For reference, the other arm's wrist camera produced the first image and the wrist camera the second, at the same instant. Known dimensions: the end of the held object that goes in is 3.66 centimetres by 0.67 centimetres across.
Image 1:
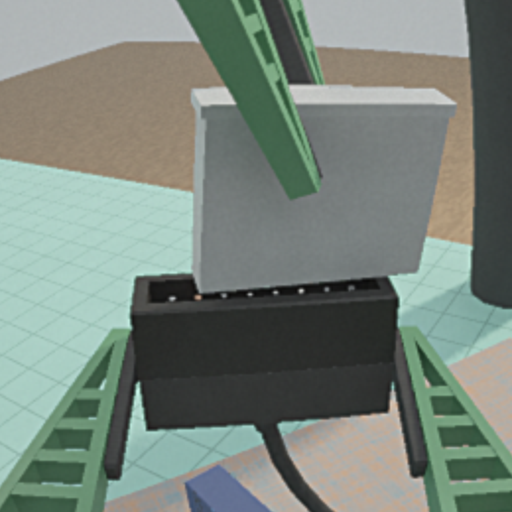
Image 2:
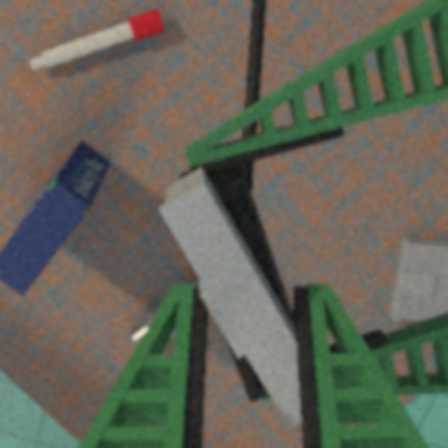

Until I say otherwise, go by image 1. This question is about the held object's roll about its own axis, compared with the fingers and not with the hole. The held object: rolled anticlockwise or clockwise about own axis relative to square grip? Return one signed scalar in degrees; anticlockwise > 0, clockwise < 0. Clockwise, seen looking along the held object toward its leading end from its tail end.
29

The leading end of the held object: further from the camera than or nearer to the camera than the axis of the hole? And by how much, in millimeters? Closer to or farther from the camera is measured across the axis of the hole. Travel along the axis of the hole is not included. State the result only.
further, 0.2 mm

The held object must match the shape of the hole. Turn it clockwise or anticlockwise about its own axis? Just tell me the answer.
clockwise

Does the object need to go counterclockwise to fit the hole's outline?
No

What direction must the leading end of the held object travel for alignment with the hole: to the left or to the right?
left

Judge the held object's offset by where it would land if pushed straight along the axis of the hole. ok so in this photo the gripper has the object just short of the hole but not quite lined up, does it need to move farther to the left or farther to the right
farther to the left

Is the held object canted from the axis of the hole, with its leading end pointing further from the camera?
yes

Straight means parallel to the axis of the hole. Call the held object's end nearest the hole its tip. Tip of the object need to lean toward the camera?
Yes

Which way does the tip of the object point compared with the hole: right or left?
Left
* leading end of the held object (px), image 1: (307, 272)
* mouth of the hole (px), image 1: (262, 285)
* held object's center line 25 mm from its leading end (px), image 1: (325, 125)
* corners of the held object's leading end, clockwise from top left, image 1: (191, 270), (401, 253), (418, 274), (199, 294)
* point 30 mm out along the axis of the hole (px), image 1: (258, 103)
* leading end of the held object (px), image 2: (236, 265)
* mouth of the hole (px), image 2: (245, 297)
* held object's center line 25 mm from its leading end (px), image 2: (246, 303)
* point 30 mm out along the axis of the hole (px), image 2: (251, 371)
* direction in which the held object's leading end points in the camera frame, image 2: [-0.09, -0.14, 0.99]
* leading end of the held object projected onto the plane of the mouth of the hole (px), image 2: (236, 261)
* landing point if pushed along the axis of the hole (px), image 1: (307, 284)
